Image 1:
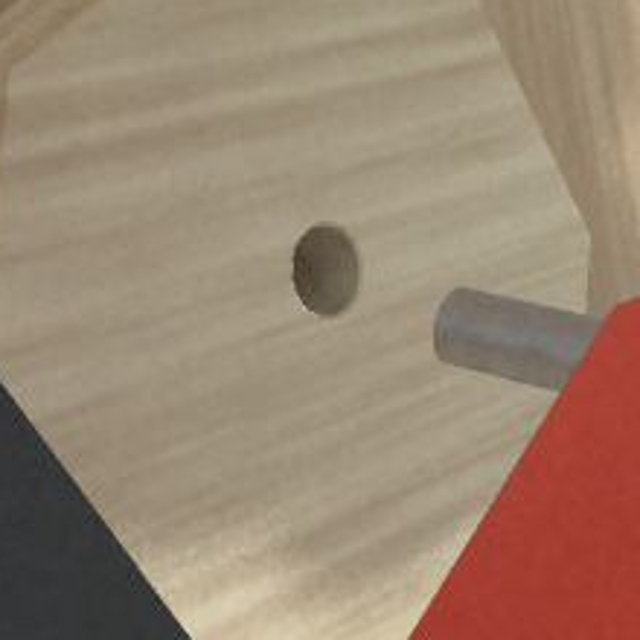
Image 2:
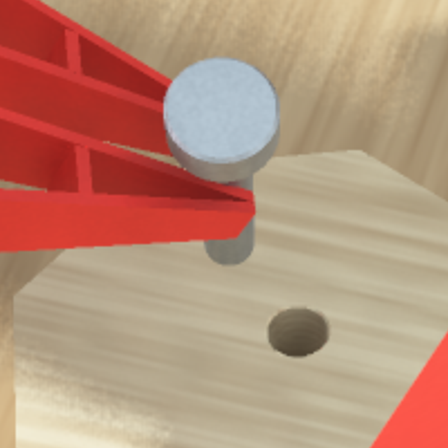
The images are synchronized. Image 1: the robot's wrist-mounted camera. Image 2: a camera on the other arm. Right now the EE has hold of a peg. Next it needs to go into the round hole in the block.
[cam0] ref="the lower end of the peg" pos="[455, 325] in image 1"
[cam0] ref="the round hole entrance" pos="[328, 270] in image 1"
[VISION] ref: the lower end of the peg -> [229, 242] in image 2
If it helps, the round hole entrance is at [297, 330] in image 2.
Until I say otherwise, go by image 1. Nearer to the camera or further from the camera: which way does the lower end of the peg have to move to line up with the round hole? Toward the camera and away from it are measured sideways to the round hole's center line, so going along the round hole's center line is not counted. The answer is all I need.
Further
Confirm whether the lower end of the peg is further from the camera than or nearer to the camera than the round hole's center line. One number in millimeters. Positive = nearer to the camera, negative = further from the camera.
6.9
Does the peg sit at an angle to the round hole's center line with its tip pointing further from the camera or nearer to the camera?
Nearer
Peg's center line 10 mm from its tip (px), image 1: [551, 348]
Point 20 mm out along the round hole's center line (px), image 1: [475, 260]
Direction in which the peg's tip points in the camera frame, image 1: [-0.83, -0.22, 0.51]
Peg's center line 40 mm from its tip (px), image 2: [222, 115]
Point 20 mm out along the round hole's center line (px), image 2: [293, 247]
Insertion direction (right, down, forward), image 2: [0.01, 0.55, 0.83]
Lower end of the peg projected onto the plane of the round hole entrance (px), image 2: [238, 341]
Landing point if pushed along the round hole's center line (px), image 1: [280, 331]
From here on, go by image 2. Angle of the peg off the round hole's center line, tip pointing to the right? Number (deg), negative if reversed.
-1
